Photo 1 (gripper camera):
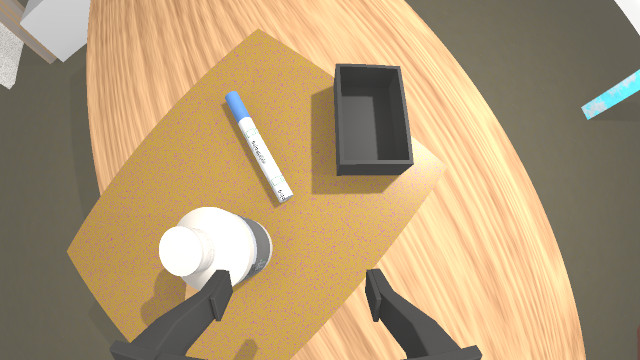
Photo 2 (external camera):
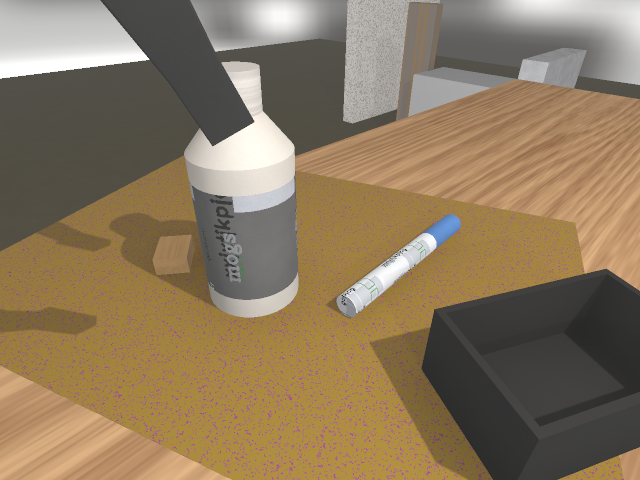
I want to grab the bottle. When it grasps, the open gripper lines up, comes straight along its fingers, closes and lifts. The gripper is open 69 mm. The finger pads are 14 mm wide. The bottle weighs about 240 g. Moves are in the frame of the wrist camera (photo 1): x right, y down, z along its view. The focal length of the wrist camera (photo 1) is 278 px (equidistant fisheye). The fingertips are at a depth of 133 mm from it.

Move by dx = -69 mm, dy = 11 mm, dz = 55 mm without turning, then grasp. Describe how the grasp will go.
It's held firmly, and lifts cleanly.

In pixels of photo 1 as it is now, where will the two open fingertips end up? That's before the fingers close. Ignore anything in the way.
(171, 262) and (255, 267)

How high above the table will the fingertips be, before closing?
89 mm

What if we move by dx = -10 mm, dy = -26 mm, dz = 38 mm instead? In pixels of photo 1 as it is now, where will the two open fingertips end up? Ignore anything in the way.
(232, 220) and (341, 219)

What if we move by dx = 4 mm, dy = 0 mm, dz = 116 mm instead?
(274, 237) and (349, 236)

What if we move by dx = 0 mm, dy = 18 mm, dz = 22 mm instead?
(244, 295) and (358, 295)
